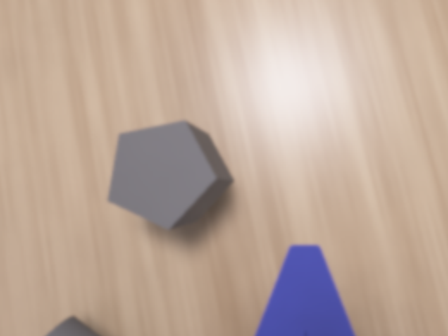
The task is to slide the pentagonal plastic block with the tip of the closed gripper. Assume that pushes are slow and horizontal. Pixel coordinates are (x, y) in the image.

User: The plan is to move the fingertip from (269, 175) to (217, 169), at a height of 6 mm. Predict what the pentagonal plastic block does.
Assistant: It slides along with almost no turn.
